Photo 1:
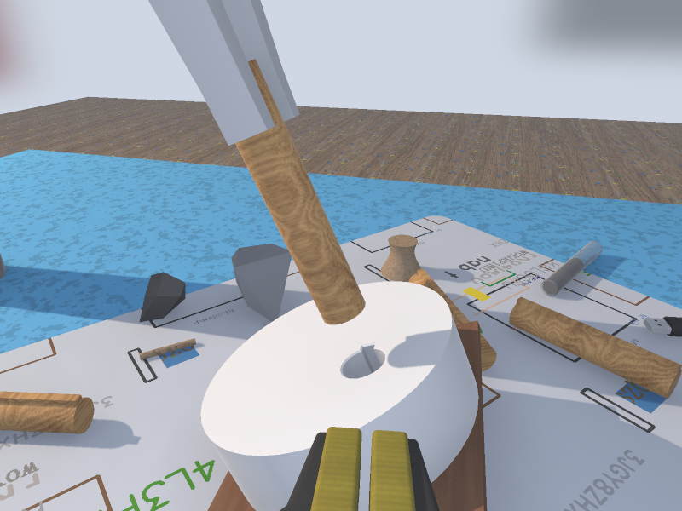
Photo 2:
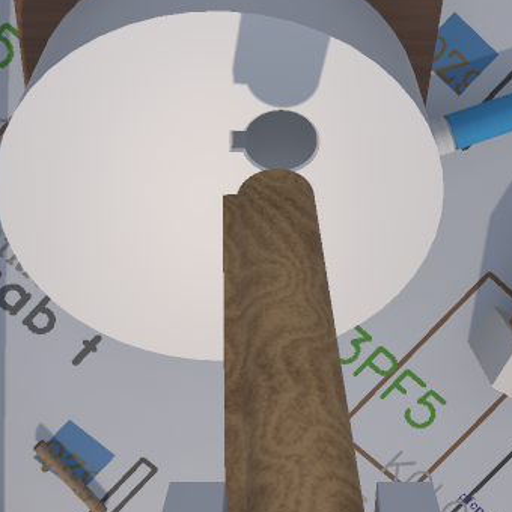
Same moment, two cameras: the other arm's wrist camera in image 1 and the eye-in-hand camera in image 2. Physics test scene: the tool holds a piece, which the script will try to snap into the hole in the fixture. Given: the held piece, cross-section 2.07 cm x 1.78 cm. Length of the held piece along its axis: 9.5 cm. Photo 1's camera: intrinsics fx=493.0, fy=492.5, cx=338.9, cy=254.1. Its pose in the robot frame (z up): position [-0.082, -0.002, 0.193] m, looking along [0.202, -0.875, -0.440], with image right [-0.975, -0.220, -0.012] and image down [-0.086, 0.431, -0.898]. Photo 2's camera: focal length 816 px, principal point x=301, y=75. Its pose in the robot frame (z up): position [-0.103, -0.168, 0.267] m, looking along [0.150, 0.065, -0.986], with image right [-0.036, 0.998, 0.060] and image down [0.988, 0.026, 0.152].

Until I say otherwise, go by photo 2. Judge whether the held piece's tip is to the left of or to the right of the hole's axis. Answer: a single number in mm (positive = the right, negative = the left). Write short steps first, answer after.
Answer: Leading end at x=275, y=200, hole at x=280, y=142
Gap along the axis ≈ 23.8 mm
Pushed straight in, it lands at x=274, y=139
Its miss has a component of 6.5 px to the left
Scale that way ≈ 3.97 px/mm
Offset = 6.5 / 3.97 = 1.6 mm
Final answer: -1.6

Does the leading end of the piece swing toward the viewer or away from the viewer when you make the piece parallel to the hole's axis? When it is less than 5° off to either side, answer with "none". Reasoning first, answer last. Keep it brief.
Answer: Leading end at x=275, y=200
50 mm back along its center line: x=292, y=383
If it were straight, that would be at x=278, y=384
The difference has a component of 0.2 px away from the viewer
At about 3.82 px/mm, that's 0.2 / 3.82 = 0.1 mm
Its tail end leans asin(0.1 / 50) = 0° that way
Final answer: none

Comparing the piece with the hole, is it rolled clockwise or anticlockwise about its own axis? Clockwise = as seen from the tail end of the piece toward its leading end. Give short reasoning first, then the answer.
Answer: Across its leading end, its midline runs from x=229, y=202 to x=320, y=197
Matched to the hole, that would run from x=229, y=200 to x=320, y=199
So it's rolled about 4° anticlockwise
Final answer: Anticlockwise

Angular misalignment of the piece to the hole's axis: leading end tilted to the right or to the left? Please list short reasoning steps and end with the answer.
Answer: Leading end at x=275, y=200
50 mm back along its center line: x=292, y=383
If it were straight, that would be at x=278, y=384
The difference has a component of 13.7 px to the right
At about 5.74 px/mm, that's 13.7 / 5.74 = 2.4 mm
Its tail end leans asin(2.4 / 50) = 3° that way, so its leading end points to the left
Final answer: Left

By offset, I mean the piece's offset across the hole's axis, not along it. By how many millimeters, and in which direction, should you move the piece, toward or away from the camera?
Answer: 1.1 mm away from the camera

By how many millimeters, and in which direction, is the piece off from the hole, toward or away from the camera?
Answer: 1.1 mm toward the camera

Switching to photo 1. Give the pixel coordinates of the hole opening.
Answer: x=363, y=362

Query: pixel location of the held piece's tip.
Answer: x=344, y=310

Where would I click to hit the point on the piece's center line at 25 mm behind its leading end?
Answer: x=318, y=256

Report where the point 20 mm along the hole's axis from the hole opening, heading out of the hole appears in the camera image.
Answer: x=344, y=321

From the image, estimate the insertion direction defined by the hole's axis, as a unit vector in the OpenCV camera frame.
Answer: [0.38, 0.87, 0.33]

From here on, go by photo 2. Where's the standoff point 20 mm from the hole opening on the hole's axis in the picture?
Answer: x=282, y=192

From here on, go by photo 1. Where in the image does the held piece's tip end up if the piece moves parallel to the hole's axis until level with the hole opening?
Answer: x=366, y=359
